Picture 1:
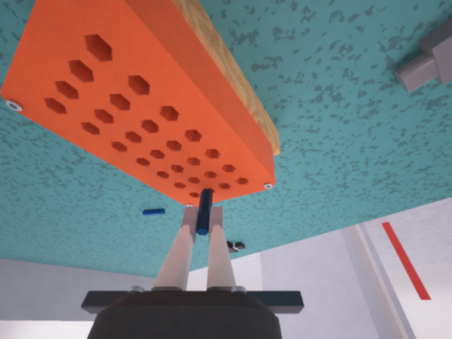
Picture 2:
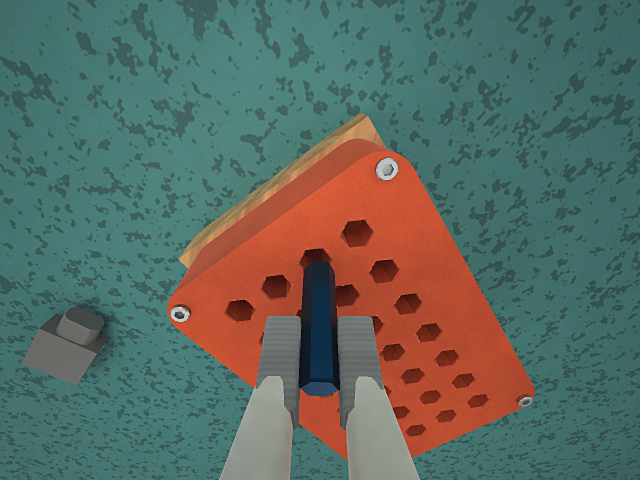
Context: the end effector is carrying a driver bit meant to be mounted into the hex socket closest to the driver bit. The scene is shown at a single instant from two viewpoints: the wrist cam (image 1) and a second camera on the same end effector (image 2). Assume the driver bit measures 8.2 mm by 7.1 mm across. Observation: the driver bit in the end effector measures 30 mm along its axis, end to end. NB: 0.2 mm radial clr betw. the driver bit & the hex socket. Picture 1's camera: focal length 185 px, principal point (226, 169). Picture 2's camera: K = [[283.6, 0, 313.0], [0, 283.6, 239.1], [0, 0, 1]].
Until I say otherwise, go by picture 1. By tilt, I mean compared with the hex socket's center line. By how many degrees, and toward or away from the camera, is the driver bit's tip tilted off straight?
16 degrees, away from the camera.

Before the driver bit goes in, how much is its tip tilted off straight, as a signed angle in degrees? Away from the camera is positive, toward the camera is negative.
+16°

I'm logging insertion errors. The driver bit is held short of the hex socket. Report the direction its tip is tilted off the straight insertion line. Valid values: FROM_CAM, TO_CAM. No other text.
FROM_CAM

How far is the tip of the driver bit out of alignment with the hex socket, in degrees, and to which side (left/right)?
2 degrees, left

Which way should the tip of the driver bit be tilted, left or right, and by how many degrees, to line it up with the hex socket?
Right, 2 degrees

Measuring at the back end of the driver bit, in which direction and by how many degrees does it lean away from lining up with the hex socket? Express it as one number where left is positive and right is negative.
-2°

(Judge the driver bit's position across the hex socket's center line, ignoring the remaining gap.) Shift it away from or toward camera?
Away

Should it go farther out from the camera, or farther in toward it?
Farther out from the camera, 1.1 mm.

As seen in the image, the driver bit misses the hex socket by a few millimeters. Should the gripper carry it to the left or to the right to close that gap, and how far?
To the right, 1.1 mm

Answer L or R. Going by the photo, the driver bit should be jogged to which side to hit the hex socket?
R

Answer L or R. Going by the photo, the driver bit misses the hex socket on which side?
L

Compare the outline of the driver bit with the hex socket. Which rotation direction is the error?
Clockwise

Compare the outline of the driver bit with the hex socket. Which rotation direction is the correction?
Counterclockwise
